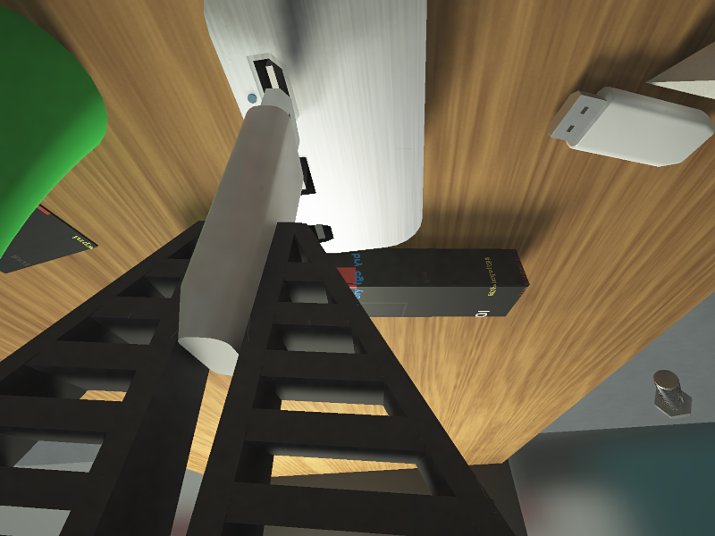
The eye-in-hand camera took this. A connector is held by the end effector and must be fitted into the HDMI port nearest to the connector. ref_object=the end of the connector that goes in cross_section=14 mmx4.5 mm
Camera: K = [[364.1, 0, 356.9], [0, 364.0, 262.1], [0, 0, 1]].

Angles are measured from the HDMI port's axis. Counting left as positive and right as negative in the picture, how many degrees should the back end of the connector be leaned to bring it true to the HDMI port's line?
-4.0°

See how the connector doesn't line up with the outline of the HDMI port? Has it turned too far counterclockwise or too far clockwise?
clockwise

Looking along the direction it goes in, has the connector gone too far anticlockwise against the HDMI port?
No

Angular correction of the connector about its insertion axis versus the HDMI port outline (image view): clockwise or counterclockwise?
counterclockwise

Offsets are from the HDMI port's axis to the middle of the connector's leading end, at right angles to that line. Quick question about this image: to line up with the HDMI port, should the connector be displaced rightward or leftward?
It should be displaced leftward.

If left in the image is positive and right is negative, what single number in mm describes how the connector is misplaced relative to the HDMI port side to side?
-2.6 mm

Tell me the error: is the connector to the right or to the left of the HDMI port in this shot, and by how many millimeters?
To the right, 2.6 millimeters

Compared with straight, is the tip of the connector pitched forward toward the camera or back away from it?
The tip is pitched forward toward the camera.
